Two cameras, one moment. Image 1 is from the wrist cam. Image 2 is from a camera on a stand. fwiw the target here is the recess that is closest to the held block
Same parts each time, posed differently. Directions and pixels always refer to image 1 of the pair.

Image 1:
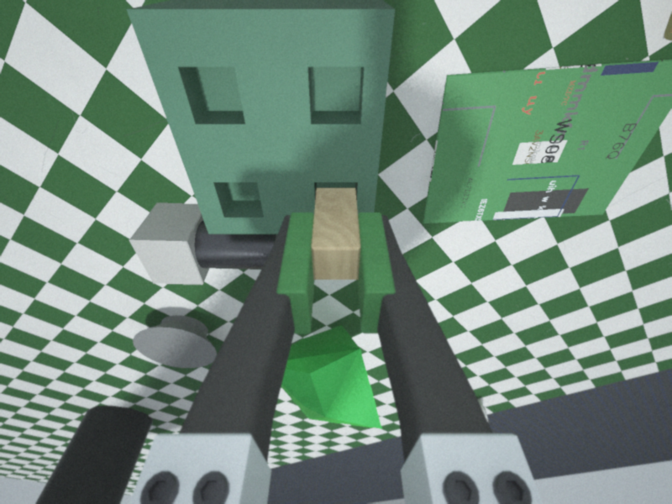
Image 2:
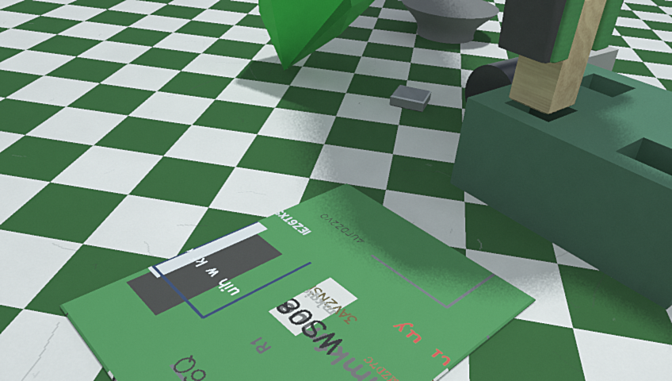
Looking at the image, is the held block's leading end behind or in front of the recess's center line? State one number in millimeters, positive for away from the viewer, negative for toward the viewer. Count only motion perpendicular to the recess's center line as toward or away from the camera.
0.4

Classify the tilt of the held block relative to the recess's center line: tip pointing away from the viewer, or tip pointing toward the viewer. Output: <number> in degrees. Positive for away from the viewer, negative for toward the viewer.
0

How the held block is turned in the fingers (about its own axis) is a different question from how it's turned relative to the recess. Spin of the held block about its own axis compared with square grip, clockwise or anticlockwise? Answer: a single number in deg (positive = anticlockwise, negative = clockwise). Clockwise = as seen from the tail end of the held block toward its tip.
0

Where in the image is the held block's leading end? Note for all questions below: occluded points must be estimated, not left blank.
(336, 203)

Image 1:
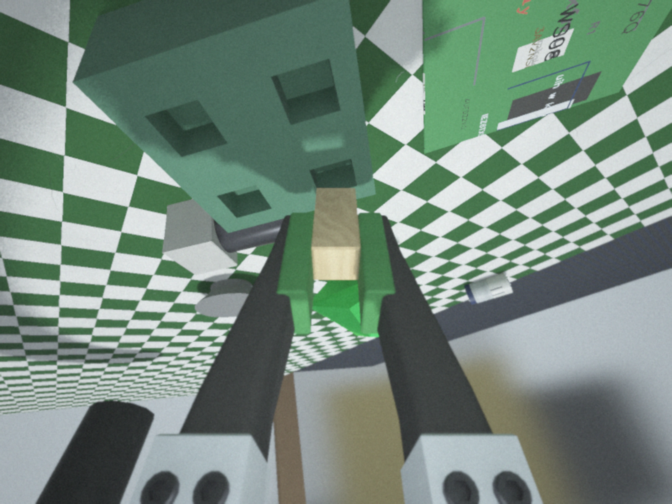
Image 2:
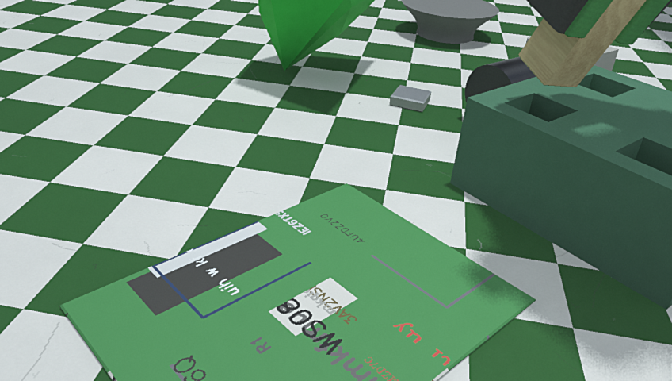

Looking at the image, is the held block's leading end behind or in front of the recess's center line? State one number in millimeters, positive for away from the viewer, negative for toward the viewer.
2.5

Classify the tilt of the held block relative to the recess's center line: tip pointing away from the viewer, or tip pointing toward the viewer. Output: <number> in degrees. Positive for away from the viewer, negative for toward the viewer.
20

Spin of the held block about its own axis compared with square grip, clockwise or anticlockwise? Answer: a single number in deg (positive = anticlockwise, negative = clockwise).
0

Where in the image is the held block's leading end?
(335, 203)

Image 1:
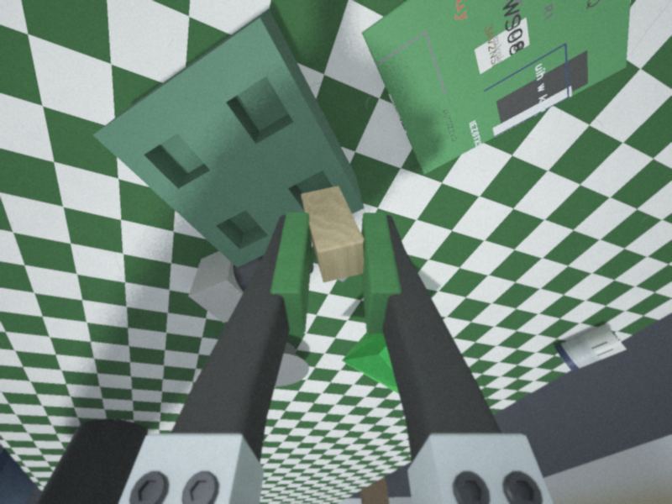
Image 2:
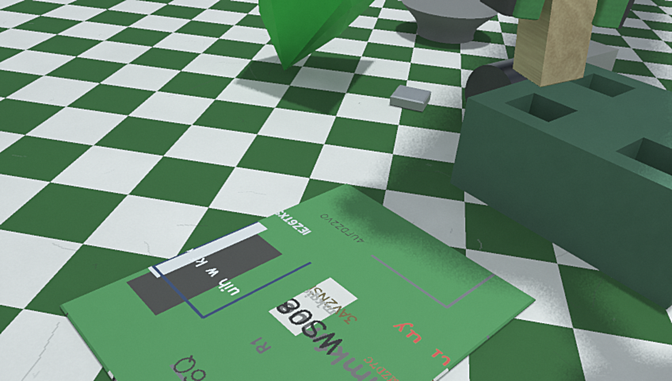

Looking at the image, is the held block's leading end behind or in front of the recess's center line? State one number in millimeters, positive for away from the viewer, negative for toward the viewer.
-2.2

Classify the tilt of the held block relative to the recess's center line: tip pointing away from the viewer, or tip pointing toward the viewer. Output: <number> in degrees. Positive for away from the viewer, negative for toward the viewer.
1

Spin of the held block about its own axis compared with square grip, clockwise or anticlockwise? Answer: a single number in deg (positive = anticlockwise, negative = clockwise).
6

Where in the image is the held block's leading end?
(322, 205)

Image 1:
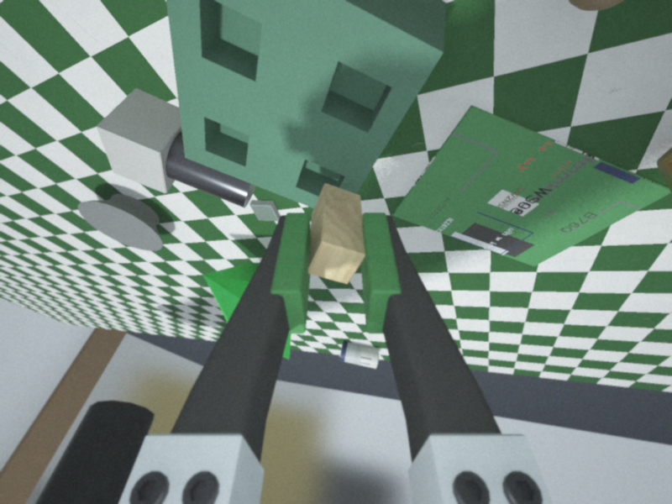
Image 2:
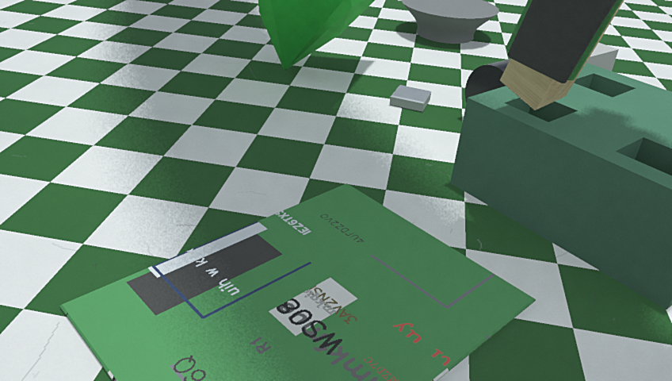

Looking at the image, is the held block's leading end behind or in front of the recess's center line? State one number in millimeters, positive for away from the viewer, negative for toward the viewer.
0.5

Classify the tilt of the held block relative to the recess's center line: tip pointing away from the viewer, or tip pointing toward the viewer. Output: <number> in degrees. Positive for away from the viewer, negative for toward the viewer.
17

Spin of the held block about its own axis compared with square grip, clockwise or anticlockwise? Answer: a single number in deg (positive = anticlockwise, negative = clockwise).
-22

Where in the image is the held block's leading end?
(335, 203)
